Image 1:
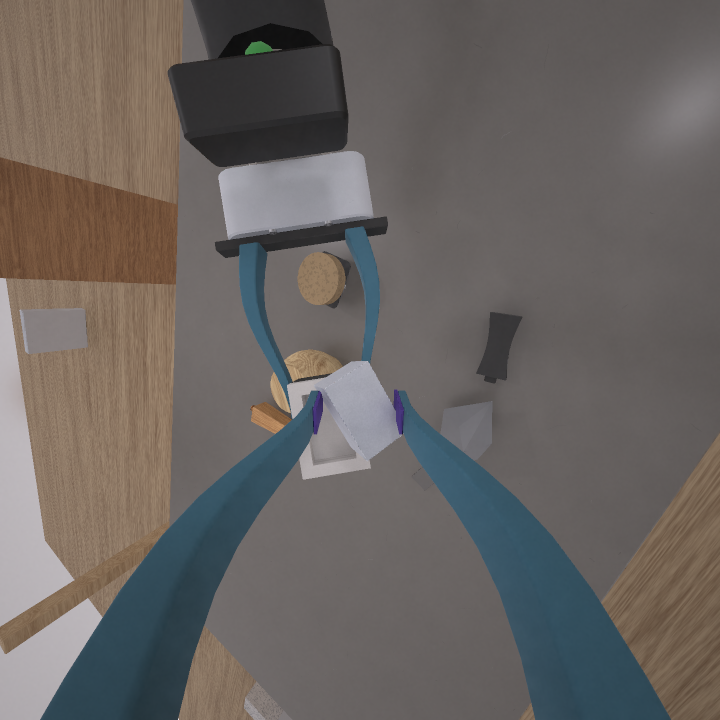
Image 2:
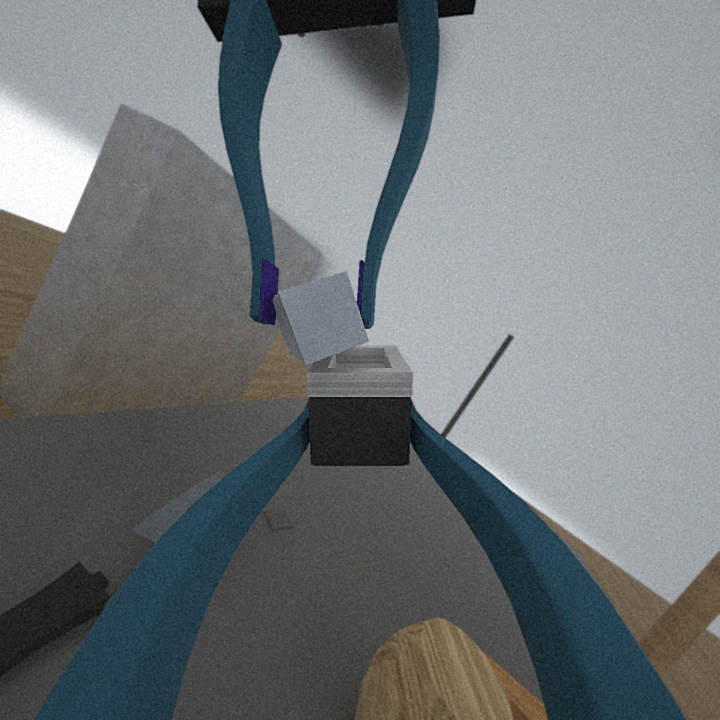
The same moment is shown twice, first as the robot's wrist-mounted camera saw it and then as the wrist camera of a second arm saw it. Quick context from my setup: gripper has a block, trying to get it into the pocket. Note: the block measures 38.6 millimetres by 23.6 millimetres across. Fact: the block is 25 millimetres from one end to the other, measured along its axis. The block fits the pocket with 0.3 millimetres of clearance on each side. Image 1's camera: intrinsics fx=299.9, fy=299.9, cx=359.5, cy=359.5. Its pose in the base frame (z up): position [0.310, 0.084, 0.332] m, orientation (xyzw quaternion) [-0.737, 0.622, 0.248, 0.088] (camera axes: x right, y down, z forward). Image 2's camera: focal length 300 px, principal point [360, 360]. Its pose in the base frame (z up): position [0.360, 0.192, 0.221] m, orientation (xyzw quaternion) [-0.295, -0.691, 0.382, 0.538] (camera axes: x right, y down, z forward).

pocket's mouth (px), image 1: [329, 427]
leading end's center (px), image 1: [351, 404]
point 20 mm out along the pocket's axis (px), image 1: [326, 437]
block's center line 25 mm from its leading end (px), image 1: [367, 411]
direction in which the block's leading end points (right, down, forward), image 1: [-0.33, 0.01, 0.94]
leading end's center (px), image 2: [325, 349]
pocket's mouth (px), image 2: [359, 356]
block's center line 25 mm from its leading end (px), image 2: [303, 288]
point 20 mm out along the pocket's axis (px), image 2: [359, 310]
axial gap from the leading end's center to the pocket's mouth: 5.5 mm
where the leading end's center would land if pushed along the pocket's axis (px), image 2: [325, 362]
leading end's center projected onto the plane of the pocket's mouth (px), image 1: [351, 402]
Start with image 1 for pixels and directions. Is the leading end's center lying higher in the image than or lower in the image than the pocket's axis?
higher
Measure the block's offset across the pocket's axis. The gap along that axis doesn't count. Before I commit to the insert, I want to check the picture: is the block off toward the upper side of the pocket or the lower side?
It's off toward the upper side in the picture.
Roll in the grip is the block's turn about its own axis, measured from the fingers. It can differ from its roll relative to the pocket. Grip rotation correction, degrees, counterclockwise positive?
-31°
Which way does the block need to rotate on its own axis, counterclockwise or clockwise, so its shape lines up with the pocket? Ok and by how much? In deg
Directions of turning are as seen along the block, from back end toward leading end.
clockwise, 21°
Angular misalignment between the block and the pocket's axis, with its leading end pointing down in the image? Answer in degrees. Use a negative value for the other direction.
3
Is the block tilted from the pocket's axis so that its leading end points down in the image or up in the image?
down
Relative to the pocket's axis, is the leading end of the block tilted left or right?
left
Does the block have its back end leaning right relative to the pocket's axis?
yes
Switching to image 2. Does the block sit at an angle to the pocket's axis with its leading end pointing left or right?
right
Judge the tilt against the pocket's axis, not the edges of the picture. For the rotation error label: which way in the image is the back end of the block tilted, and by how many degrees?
Left, 18°
